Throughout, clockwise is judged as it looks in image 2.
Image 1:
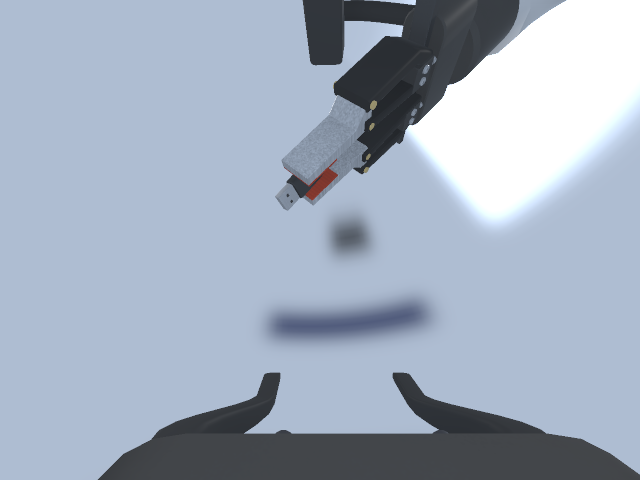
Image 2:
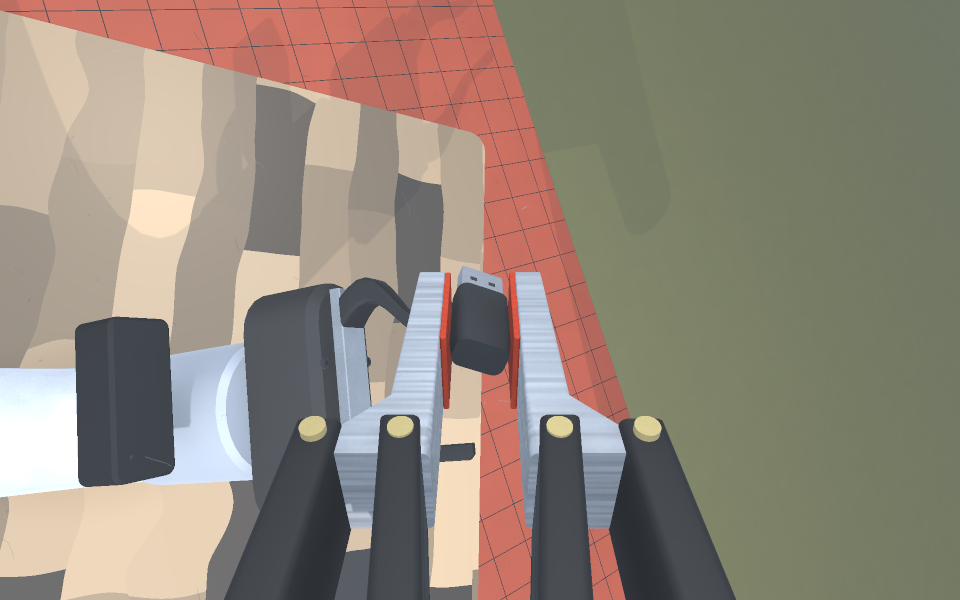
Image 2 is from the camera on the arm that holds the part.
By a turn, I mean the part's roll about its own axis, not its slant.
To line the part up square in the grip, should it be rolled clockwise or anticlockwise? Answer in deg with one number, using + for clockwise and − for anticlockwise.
-21
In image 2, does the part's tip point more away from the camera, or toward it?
away
